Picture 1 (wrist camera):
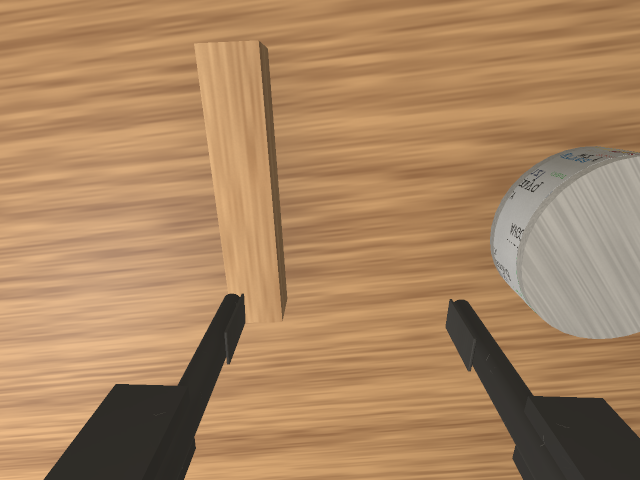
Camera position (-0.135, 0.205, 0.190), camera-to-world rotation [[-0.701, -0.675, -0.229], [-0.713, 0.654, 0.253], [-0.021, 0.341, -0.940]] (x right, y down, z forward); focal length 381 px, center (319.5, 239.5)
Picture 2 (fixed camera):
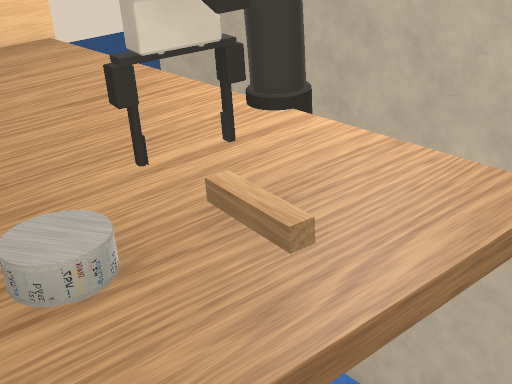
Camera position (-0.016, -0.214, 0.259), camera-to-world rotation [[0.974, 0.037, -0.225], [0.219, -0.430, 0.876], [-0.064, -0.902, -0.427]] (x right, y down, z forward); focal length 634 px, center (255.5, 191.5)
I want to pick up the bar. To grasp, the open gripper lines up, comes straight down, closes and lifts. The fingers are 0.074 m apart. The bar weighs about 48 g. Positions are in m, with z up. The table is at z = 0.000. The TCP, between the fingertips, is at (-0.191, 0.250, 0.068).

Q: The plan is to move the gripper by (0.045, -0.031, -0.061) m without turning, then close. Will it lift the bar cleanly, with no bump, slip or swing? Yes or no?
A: No

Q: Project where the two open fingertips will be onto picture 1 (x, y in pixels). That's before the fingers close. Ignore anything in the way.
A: (245, 140) and (402, 143)
